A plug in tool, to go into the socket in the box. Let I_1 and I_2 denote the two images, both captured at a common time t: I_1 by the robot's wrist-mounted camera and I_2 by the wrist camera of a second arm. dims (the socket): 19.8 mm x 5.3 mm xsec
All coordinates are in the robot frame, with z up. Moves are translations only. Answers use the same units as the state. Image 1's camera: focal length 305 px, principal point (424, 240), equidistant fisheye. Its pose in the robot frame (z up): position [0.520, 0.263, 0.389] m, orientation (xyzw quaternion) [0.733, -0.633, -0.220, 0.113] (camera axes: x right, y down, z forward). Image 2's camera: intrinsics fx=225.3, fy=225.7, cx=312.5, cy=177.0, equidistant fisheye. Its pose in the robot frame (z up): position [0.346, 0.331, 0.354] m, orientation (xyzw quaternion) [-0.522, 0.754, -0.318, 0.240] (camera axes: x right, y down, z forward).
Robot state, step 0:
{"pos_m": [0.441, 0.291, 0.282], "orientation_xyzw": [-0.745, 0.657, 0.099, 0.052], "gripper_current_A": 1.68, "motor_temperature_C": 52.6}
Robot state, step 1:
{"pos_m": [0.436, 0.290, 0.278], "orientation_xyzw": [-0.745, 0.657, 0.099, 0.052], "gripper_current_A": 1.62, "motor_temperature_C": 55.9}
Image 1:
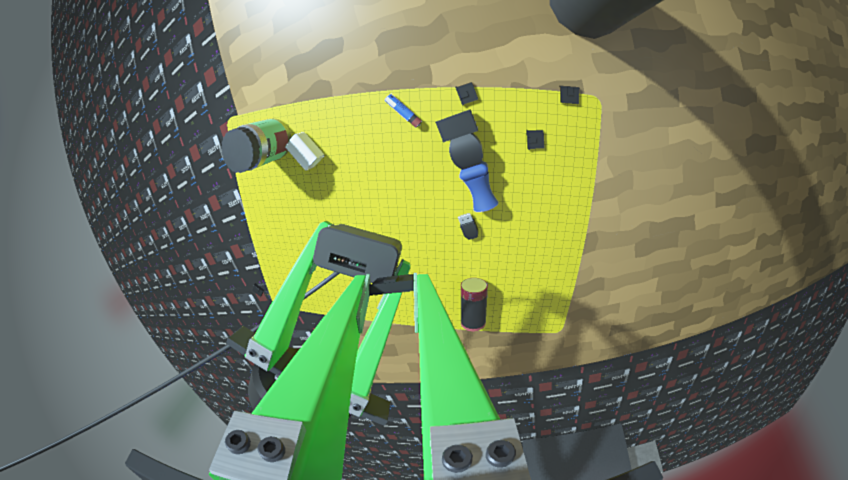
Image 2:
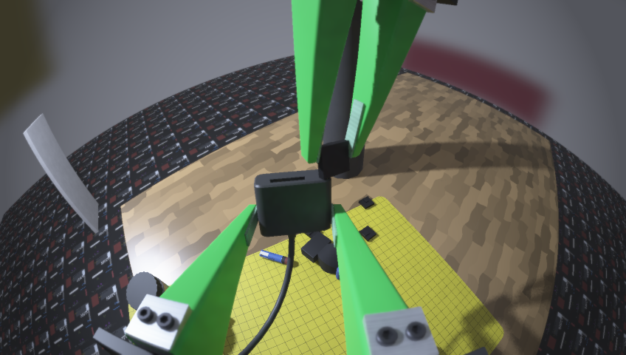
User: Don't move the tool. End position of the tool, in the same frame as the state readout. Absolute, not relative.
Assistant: [0.436, 0.290, 0.278]

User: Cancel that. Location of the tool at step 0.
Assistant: [0.441, 0.291, 0.282]

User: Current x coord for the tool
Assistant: 0.436 m
